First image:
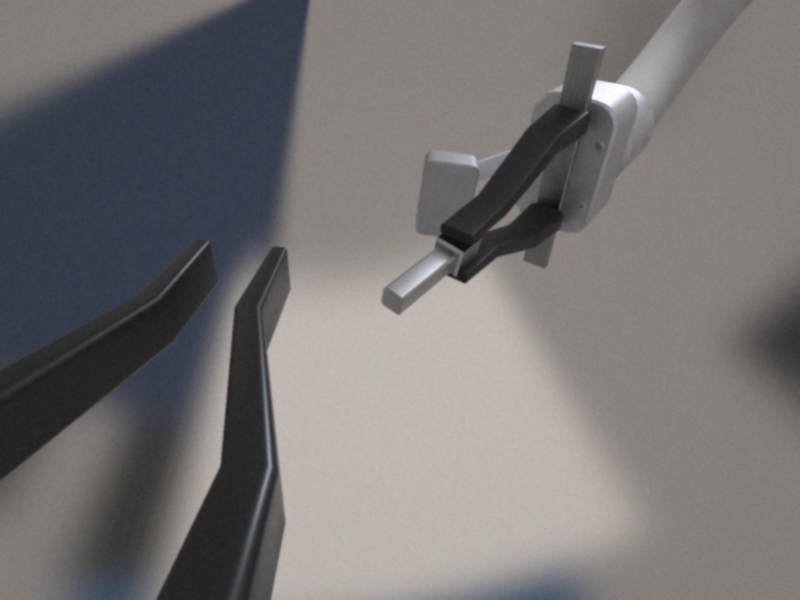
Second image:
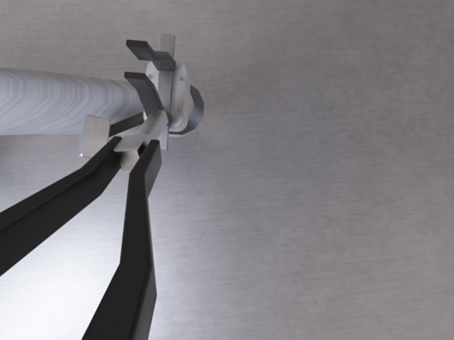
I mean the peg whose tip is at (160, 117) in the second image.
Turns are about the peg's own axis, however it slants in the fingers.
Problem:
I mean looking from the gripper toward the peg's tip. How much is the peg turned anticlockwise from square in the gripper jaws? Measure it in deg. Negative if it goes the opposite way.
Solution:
+9
